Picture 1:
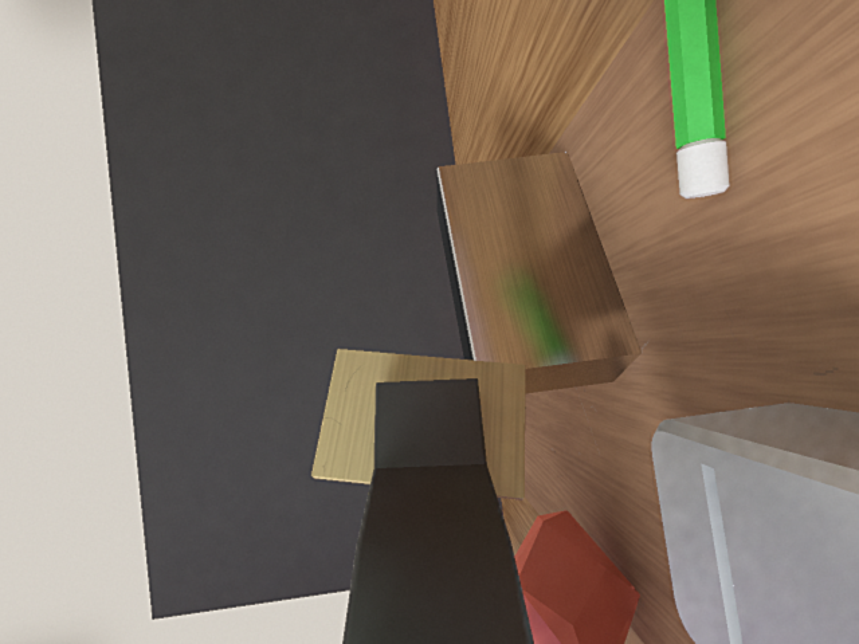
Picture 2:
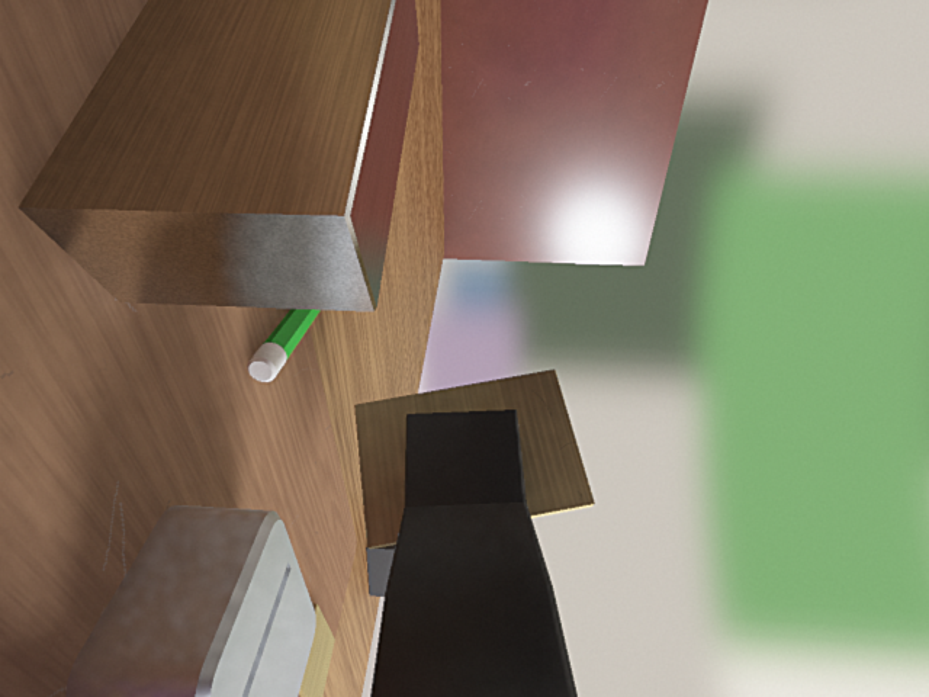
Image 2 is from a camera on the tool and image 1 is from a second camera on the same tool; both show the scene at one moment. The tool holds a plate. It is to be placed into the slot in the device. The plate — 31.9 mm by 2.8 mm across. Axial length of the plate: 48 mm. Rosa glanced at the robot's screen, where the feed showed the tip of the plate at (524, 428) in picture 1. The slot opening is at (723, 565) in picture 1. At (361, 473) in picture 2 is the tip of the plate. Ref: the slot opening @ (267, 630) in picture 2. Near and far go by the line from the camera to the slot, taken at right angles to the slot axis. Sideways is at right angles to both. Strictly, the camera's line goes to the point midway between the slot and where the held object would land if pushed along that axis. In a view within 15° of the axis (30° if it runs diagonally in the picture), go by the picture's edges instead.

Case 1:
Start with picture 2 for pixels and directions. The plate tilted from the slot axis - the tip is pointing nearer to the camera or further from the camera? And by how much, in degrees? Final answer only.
Nearer, 1°
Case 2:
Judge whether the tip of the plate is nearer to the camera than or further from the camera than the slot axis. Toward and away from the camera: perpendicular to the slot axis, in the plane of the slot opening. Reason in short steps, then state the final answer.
Picture 2: tip at (361, 473), slot at (267, 630)
Picture 1: tip at (524, 428), slot at (723, 565)
Let g be the gap along the axis, d the offset away from picture 2's camera, and s the offset downward in picture 2
s ≈ -34.3 mm
In picture 2 it looks 12.7 mm out along the axis: 0.94 g + 0.33 d + 0.04 s = 12.7
In picture 1 it looks 29.5 mm out along the axis: 0.89 g - 0.46 d - 0.02 s = 29.5
Solving: g = 22.0 mm, d = -20.1 mm
=> Nearer
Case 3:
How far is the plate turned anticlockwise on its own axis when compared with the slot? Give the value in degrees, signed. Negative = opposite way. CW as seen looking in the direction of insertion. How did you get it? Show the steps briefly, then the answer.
Across its tip, its midline runs from (355, 406) to (368, 548)
Matched to the slot, that would run from (361, 422) to (361, 536)
So it's rolled about 25° anticlockwise
=> 25
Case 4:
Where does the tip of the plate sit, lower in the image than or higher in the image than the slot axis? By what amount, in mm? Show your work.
Tip at (361, 473), slot at (267, 630)
Gap along the axis ≈ 22.1 mm
Pushed straight in, it lands at (263, 467)
Its miss has a component of 163.5 px toward the top of the picture
Scale that way ≈ 4.77 px/mm
Offset = 163.5 / 4.77 = 34.3 mm
=> Higher, 34.3 mm
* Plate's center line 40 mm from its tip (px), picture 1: (359, 413)
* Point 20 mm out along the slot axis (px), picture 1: (604, 583)
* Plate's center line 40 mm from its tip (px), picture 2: (537, 440)
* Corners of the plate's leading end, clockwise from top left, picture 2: (354, 404), (356, 408), (369, 549), (366, 547)
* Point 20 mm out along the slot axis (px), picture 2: (351, 636)
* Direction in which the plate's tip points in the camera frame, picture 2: [-0.98, 0.17, -0.05]
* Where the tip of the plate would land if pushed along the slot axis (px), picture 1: (614, 416)
